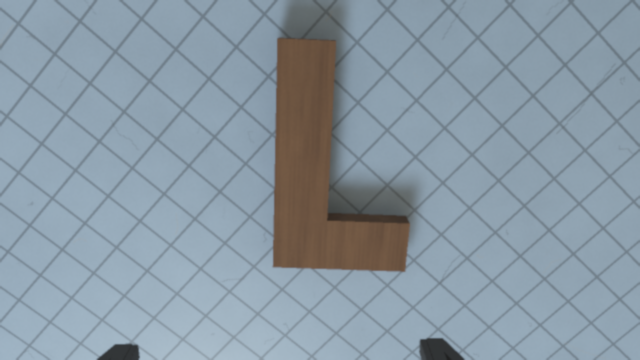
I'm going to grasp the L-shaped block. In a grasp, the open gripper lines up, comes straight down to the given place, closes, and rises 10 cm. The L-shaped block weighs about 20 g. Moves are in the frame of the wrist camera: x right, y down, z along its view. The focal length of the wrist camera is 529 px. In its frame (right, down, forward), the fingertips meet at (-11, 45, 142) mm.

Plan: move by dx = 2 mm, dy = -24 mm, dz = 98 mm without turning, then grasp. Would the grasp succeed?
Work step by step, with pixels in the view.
Open fingertips: (218, 228) and (384, 225)
Their height above the table: 7 mm
Way in: a finger hits the L-shaped block at (388, 232).
Answer: No.

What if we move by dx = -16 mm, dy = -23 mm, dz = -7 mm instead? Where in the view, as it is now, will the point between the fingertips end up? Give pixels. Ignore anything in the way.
(215, 264)

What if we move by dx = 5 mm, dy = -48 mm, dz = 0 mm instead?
(298, 168)

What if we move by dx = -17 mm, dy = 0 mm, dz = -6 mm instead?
(212, 355)

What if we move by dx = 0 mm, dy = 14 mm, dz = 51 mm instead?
(290, 341)

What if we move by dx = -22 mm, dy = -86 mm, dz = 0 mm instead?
(198, 27)
